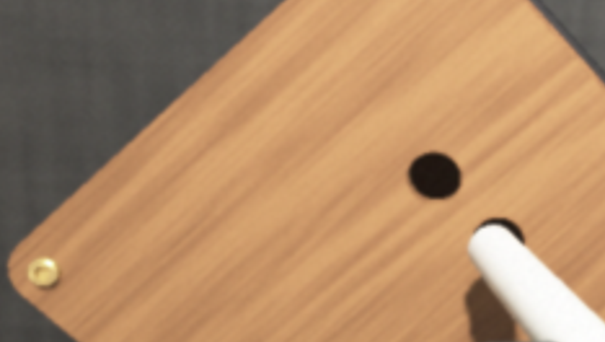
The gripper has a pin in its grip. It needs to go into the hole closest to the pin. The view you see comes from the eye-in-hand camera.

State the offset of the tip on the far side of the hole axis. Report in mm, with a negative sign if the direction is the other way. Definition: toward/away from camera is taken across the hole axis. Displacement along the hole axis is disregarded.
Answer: -3.0

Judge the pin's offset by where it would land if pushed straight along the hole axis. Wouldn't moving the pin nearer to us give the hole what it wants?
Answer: No

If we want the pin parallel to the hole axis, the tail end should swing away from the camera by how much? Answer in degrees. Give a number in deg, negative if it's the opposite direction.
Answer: +6

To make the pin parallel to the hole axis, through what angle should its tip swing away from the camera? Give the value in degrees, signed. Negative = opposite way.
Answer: -6

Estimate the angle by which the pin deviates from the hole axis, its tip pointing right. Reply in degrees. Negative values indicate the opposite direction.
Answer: -16

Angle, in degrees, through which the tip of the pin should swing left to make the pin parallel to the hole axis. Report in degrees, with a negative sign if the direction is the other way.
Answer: -16

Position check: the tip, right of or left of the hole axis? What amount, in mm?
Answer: 0.7 mm left

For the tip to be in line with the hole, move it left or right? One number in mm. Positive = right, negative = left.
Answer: +0.7
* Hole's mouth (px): [498, 242]
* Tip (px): [491, 249]
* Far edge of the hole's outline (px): [492, 267]
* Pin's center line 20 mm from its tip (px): [526, 288]
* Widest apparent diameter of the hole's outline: 53 px
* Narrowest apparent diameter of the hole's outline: 50 px
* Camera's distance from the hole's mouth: 14.2 cm
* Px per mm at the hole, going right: 6.1
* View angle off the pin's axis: 20°
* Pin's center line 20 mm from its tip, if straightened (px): [480, 298]
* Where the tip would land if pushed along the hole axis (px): [497, 224]
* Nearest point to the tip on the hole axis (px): [492, 269]
